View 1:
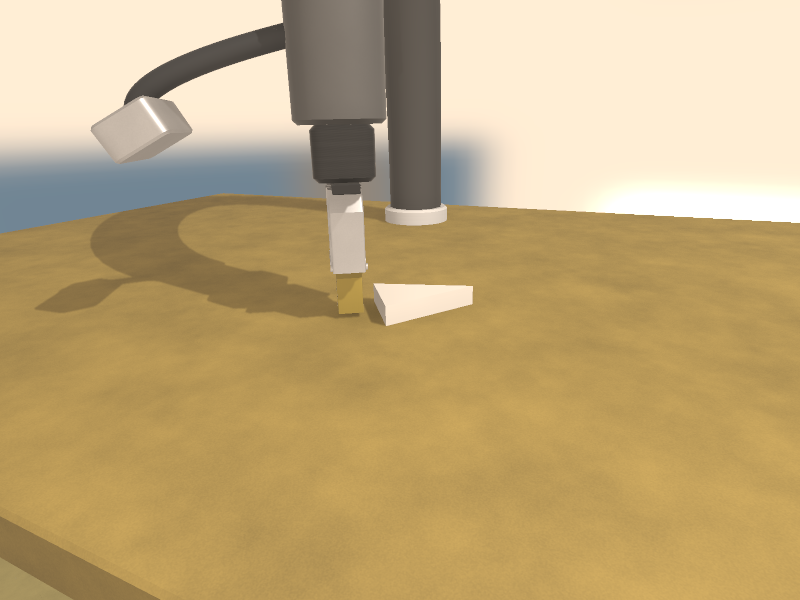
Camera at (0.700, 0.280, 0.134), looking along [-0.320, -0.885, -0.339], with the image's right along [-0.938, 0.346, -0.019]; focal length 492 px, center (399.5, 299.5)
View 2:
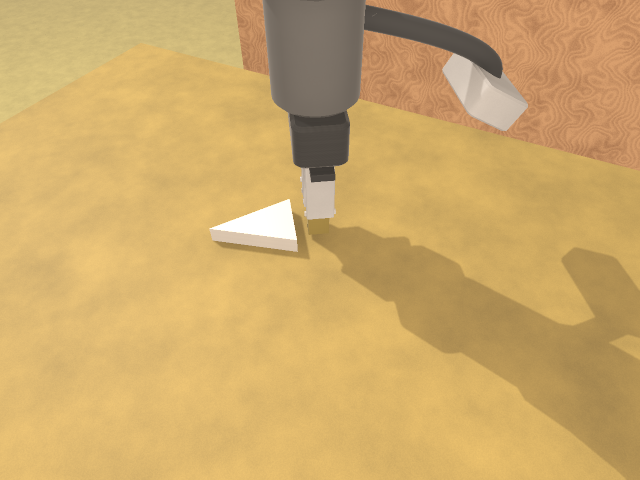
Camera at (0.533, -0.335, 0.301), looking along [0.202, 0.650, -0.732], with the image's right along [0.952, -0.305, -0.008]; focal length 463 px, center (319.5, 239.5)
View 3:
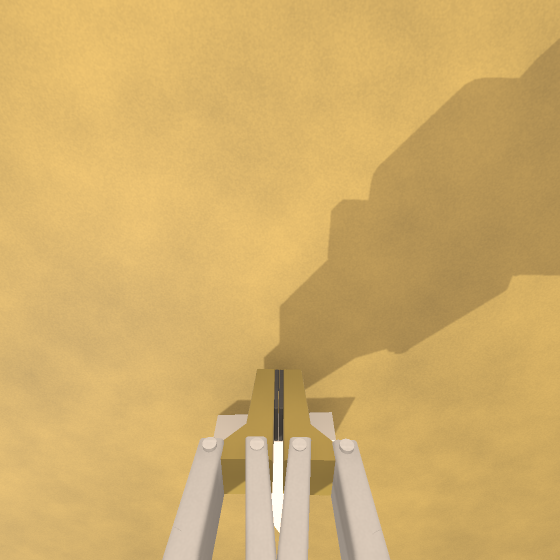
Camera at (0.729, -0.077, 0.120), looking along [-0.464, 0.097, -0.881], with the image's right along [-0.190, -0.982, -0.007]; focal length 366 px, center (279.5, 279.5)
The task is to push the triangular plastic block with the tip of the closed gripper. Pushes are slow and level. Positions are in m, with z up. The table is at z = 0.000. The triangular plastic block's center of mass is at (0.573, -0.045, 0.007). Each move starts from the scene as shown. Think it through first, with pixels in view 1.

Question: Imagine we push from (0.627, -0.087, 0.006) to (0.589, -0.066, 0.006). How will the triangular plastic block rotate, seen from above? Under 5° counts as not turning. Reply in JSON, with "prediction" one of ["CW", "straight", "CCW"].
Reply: Center of mass: (411, 300)
Path: (328, 294) to (383, 296)
Looking along the push, its line passes 0.010 m left of the center of mass.
Pushing on the left turns it clockwise.
Answer: {"prediction": "CW"}

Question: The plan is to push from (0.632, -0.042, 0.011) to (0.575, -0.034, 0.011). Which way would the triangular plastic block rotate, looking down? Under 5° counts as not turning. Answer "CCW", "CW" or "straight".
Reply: Center of mass: (411, 300)
Path: (335, 308) to (414, 301)
Looking along the push, its line passes 0.011 m right of the center of mass.
Pushing on the right turns it counterclockwise.
Answer: CCW

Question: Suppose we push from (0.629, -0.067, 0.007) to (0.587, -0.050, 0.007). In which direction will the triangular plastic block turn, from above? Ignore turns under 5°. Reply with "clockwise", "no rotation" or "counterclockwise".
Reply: Center of mass: (411, 300)
Path: (331, 302) to (391, 301)
The line of the push goes through the center of mass.
That leaves almost no lever to turn it.
Answer: no rotation

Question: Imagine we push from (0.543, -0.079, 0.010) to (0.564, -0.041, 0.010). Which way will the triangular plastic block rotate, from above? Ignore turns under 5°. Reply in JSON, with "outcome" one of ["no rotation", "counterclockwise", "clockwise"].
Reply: Center of mass: (411, 300)
Path: (430, 279) to (425, 297)
Looking along the push, its line passes 0.011 m left of the center of mass.
Pushing on the left turns it clockwise.
Answer: {"outcome": "clockwise"}
